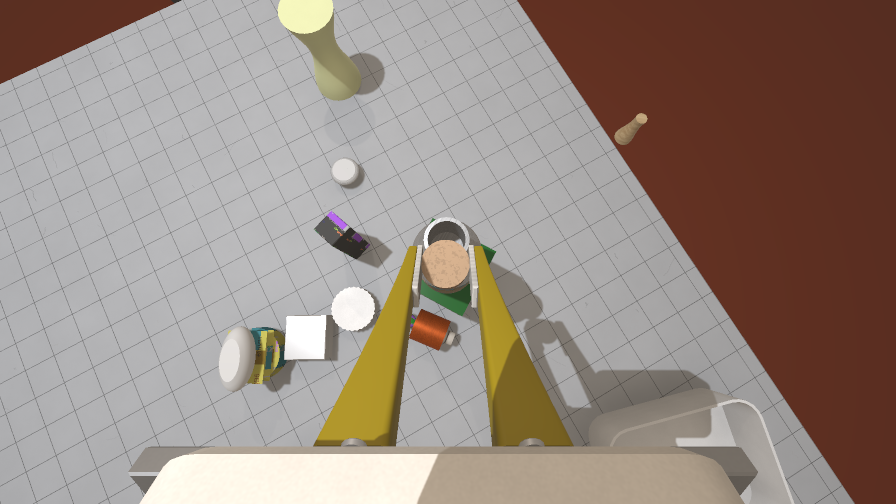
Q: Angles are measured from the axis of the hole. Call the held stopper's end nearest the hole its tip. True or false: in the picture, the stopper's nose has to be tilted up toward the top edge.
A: True

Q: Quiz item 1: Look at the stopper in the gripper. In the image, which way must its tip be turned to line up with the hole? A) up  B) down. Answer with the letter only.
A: A

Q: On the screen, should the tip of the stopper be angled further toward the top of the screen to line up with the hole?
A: Yes

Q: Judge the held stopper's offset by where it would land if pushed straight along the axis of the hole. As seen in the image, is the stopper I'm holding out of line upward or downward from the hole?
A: downward
